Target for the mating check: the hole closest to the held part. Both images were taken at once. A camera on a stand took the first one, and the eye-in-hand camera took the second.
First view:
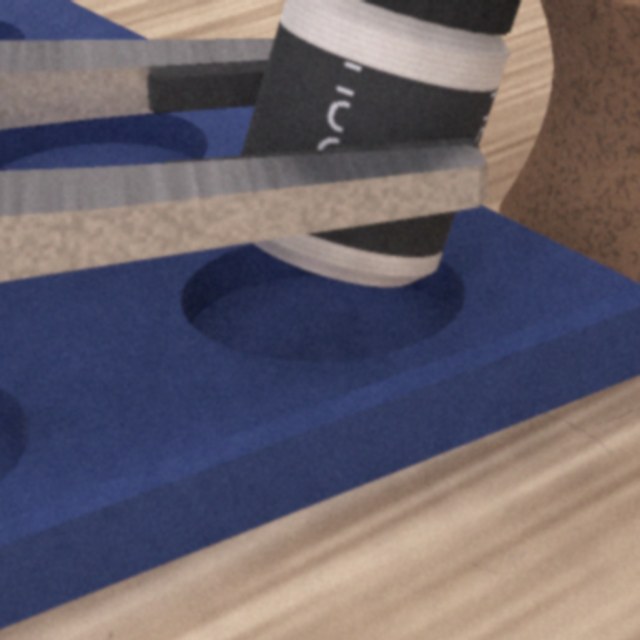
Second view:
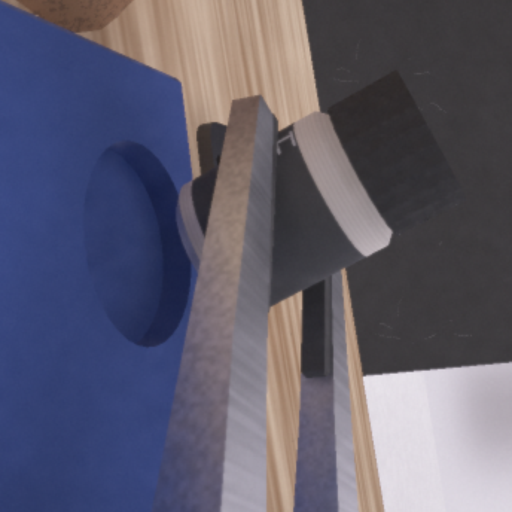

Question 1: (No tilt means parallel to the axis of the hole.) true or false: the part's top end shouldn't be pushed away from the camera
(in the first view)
true
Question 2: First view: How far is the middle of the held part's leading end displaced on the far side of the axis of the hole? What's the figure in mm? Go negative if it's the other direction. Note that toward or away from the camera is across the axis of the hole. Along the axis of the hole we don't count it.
-7
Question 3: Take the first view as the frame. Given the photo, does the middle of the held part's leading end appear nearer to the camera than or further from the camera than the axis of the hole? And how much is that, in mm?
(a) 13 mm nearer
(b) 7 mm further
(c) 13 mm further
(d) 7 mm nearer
d
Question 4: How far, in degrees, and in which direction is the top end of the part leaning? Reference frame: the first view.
18° to the right
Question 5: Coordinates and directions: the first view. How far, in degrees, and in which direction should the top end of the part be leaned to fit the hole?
18° to the left
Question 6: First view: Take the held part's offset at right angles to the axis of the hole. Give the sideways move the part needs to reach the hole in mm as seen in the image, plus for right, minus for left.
-1 mm
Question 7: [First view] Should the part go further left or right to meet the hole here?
left
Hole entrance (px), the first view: (322, 293)
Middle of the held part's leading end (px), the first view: (327, 249)
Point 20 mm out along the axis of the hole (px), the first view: (318, 128)
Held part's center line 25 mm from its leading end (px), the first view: (397, 27)
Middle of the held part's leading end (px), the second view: (211, 254)
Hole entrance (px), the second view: (144, 242)
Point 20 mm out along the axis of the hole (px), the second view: (263, 224)
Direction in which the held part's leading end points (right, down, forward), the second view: [-0.87, 0.47, 0.15]
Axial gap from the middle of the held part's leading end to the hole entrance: 9 mm
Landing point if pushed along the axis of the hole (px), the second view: (164, 261)
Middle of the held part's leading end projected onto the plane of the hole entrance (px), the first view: (329, 319)
